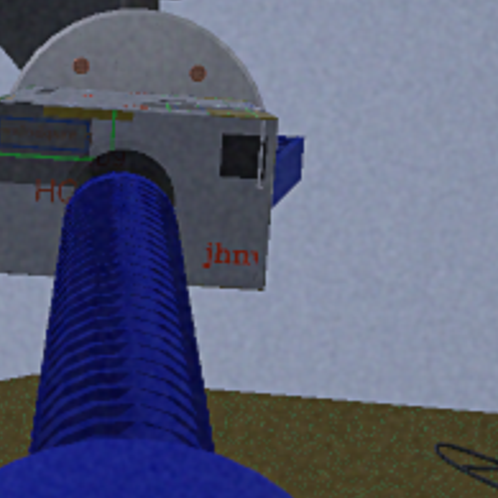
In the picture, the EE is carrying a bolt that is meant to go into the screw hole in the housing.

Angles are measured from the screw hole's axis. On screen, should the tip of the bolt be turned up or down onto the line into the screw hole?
down

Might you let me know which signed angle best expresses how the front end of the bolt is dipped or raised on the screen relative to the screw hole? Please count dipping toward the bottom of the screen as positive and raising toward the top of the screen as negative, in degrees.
-10.9°

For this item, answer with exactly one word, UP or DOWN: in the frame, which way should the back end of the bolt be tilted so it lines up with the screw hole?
UP

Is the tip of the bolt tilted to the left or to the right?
The tip is tilted to the left.

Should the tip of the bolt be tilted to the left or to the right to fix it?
The tip should be tilted to the right.
